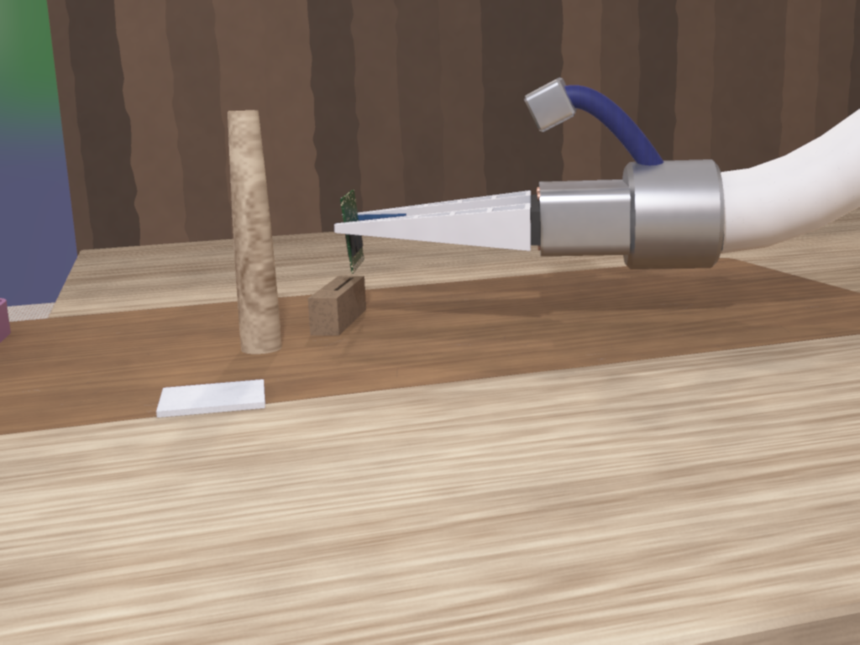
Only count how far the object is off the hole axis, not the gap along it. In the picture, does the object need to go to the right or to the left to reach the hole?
It needs to go to the left.

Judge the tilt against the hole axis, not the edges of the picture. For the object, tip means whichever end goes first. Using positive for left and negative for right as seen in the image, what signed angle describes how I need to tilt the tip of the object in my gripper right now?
5°

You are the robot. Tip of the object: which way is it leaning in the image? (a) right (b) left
a
